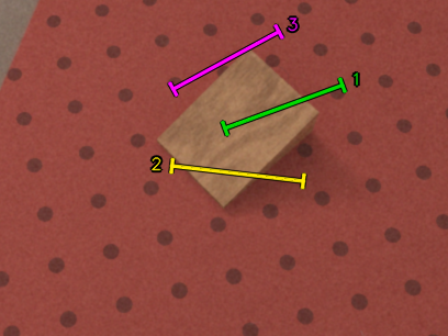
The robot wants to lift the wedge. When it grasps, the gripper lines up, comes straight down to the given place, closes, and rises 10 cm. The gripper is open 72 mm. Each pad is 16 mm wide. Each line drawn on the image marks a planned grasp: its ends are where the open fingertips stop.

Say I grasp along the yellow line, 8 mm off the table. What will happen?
It slips out of the fingers as they lift.
